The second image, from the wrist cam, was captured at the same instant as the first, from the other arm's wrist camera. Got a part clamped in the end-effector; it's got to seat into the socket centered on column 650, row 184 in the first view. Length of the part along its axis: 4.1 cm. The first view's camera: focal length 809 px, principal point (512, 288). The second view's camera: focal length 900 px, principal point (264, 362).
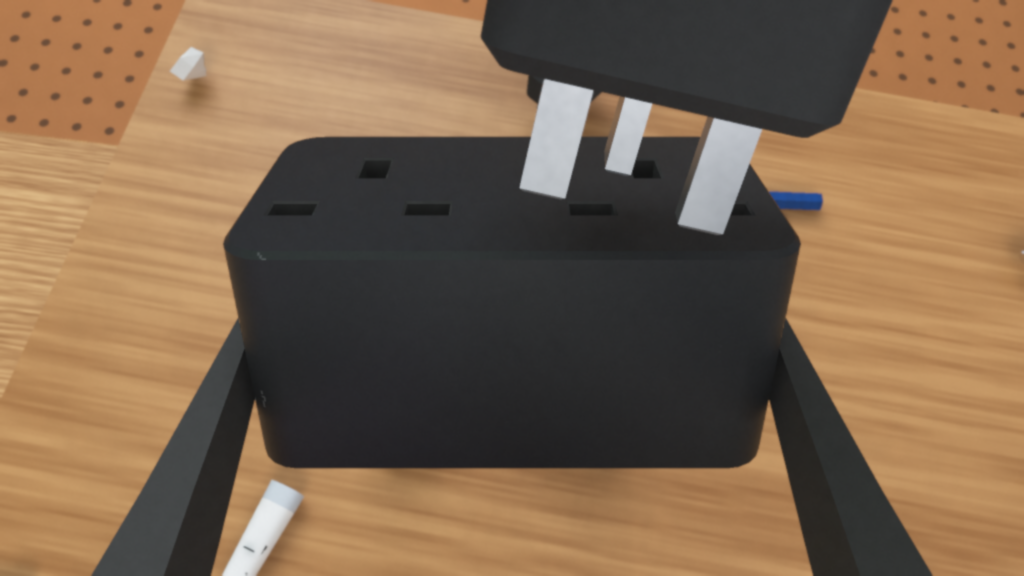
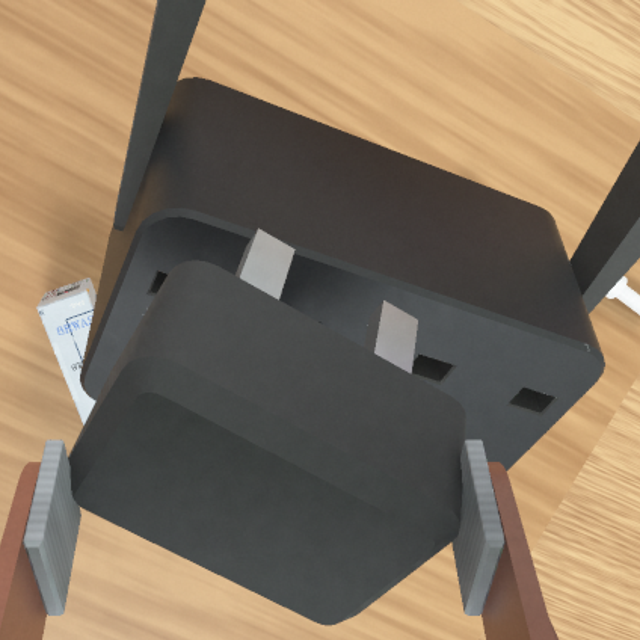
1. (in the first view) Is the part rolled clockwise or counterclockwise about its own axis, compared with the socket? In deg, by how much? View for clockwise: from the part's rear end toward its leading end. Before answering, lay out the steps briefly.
Across its leading end, its midline runs from (524, 162) to (710, 204)
Matched to the socket, that would run from (524, 165) to (709, 201)
So it's rolled about 5° clockwise
Answer: Clockwise, 5°

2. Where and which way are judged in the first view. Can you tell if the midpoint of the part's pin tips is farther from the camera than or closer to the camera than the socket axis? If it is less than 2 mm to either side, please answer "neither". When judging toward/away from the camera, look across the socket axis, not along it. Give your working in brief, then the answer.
The first view: leading end at (617, 183), socket at (650, 184)
The second view: leading end at (303, 320), socket at (216, 345)
Let g be the gap along the axis, d the offset away from the first view's camera, and s the offset to the right in the first view
s ≈ -5.2 mm
In the first view it looks -0.2 mm out along the axis: 0.92 g + 0.39 d + 0.01 s = -0.2
In the second view it looks 13.5 mm across the axis (right is positive): -0.46 d - 0.89 s = 13.5
Solving: g = 8.0 mm, d = -19.3 mm
Answer: Closer

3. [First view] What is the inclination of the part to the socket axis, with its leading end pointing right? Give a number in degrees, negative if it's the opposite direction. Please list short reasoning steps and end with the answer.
Leading end at (617, 183)
20 mm back along its center line: (657, 49)
If it were straight, that would be at (627, 46)
The difference has a component of 29.5 px right
At about 7.44 px/mm, that's 29.5 / 7.44 = 4.0 mm
Its rear end leans asin(4.0 / 20) = 12° that way, so its leading end points left
Answer: -12

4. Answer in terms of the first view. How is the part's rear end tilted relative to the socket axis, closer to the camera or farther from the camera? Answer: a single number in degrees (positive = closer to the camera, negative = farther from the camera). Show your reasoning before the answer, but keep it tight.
If it were straight, the part would be seen about 67° from end-on
It's seen about 70° from end-on
Its rear end leans 70 - 67 = 3° farther from the camera, so its leading end points closer to the camera
Answer: -3
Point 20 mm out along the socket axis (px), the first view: (661, 68)
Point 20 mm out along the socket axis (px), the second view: (210, 432)
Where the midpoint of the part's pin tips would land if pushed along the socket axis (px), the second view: (302, 287)
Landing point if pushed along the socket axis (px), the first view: (614, 232)

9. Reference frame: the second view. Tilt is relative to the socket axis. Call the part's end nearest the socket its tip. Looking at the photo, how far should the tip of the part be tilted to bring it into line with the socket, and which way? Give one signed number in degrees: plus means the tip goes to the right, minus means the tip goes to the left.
-11°

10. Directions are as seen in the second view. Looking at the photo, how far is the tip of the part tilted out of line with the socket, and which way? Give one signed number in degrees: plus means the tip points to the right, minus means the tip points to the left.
11°
